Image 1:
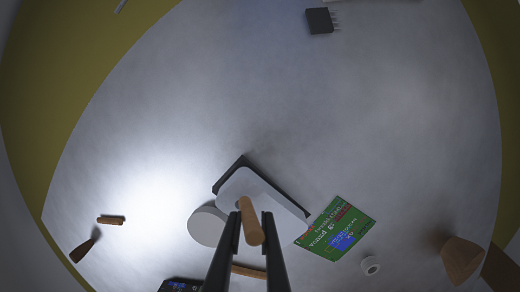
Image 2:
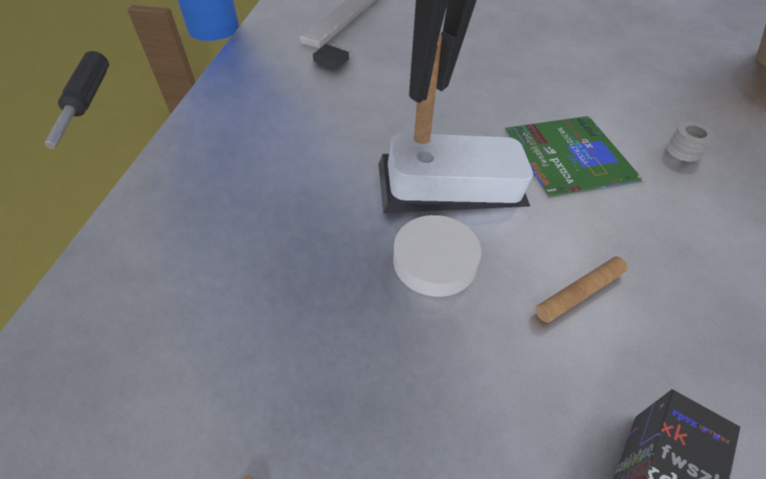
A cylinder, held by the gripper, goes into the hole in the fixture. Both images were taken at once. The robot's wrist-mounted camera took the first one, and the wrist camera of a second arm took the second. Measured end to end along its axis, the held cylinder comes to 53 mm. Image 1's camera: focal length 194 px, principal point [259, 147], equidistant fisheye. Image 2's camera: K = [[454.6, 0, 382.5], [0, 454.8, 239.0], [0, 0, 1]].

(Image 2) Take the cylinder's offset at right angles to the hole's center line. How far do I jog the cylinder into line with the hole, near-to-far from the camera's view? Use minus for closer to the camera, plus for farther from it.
-6.3 mm
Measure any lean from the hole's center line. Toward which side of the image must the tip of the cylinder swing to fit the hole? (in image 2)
Left
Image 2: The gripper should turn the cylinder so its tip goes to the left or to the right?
So the tip goes to the left.
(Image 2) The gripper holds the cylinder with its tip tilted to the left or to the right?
The tip is tilted to the right.
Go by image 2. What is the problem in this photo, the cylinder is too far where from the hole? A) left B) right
A
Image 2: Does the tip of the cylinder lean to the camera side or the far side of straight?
It leans to the camera side, by 15.2°.
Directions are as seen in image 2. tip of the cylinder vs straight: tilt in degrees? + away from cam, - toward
-15.2°
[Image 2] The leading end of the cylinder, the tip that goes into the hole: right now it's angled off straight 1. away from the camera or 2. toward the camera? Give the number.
2
